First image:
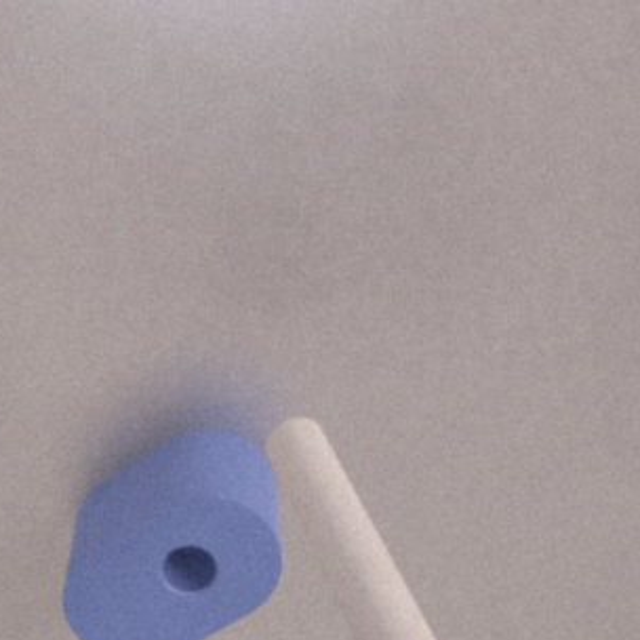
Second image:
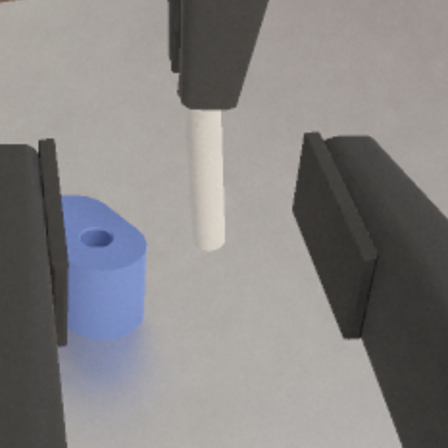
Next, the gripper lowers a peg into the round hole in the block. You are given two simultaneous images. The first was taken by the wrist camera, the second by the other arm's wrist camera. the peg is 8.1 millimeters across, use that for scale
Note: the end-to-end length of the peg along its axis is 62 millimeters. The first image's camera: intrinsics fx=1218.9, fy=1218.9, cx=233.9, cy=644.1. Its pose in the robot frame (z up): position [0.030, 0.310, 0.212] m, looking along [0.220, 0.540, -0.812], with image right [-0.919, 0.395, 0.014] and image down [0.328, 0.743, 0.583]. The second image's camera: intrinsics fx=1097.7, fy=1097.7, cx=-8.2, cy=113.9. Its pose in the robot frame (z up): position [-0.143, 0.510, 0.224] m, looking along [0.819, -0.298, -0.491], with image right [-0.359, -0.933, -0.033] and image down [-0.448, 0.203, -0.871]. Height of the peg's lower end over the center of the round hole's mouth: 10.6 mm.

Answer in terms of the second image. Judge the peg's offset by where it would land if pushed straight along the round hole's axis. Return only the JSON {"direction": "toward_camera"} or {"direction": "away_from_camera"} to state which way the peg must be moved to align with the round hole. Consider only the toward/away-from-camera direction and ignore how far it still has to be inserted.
{"direction": "away_from_camera"}
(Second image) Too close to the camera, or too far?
Too close.
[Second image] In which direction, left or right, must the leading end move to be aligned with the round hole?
left
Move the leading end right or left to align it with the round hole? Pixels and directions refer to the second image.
left
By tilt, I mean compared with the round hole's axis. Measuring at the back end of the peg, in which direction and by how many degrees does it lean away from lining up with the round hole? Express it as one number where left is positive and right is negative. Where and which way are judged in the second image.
+5.5°
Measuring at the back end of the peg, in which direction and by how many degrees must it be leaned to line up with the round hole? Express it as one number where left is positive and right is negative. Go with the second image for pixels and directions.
-5.5°
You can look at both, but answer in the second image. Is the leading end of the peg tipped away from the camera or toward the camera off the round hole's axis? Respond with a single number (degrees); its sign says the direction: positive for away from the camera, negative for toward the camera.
+13.9
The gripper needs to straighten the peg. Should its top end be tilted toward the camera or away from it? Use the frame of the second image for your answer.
away
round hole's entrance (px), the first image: (189, 571)
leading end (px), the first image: (294, 443)
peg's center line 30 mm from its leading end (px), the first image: (363, 578)
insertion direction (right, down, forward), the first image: [-0.01, -0.58, 0.81]
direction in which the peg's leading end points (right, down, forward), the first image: [-0.24, -0.66, 0.71]
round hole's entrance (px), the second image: (96, 237)
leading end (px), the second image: (208, 238)
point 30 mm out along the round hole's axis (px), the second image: (98, 141)
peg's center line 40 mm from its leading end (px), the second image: (203, 123)
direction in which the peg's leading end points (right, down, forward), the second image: [0.16, 0.73, 0.67]
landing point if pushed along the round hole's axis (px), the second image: (206, 271)
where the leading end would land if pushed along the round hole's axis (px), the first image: (290, 410)
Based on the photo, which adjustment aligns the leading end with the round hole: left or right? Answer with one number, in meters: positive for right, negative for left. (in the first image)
-0.0162
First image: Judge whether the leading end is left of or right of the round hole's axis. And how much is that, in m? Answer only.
right, 0.0162 m
